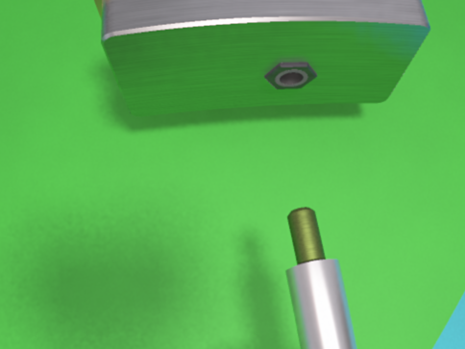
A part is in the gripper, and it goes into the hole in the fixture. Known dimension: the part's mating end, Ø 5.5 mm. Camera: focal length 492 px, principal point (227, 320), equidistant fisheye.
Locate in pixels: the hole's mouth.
(291, 78)
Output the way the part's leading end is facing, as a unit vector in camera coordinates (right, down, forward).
[-0.18, -0.98, 0.08]
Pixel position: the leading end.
(300, 210)
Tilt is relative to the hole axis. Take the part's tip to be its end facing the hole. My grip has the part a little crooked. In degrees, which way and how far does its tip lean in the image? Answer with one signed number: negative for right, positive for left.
5.5°
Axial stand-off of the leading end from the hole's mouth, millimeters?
36 mm
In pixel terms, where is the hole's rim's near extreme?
(290, 72)
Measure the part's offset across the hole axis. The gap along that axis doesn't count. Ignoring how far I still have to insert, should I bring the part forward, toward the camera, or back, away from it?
I should bring it back.
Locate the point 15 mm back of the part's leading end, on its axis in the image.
(316, 287)
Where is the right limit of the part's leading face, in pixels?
(309, 208)
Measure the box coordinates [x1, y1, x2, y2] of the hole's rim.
[279, 72, 303, 84]
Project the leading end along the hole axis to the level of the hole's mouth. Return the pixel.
(277, 52)
